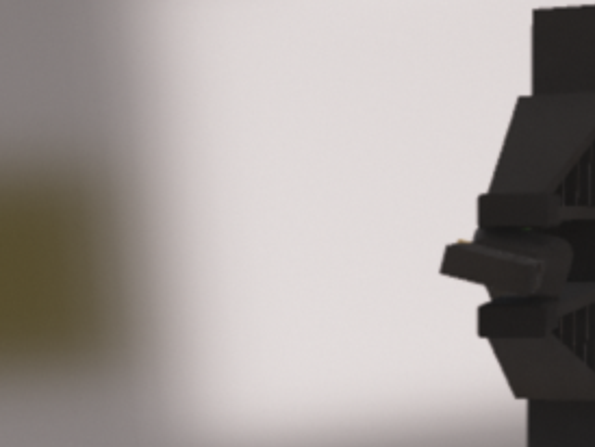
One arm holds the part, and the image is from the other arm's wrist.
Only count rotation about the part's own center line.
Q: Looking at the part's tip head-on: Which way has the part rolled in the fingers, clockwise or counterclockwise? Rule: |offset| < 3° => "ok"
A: clockwise

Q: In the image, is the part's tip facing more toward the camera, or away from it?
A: toward
